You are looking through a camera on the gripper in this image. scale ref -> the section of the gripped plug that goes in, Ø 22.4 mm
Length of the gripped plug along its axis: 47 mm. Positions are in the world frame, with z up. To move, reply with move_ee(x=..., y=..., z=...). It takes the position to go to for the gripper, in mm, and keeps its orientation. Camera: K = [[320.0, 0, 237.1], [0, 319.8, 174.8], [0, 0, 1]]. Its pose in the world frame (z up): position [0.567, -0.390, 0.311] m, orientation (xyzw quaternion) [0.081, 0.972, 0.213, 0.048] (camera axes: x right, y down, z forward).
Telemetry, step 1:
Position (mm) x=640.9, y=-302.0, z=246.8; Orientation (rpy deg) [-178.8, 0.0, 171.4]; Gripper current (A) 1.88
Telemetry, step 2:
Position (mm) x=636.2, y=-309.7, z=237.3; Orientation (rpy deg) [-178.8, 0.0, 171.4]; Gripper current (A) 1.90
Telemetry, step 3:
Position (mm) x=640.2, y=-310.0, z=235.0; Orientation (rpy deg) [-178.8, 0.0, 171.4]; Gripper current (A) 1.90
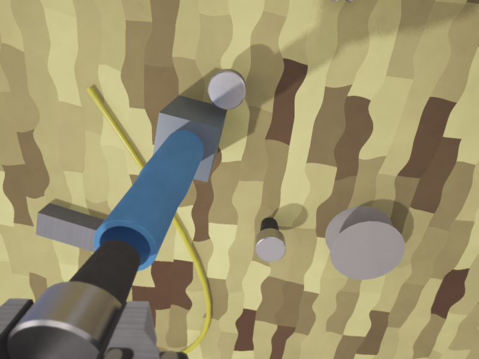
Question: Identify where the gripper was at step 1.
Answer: x=640.9, y=-302.0, z=246.8

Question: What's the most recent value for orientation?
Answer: [-178.8, 0.0, 171.4]

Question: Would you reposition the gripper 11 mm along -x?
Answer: move_ee(x=629.2, y=-310.0, z=235.0)
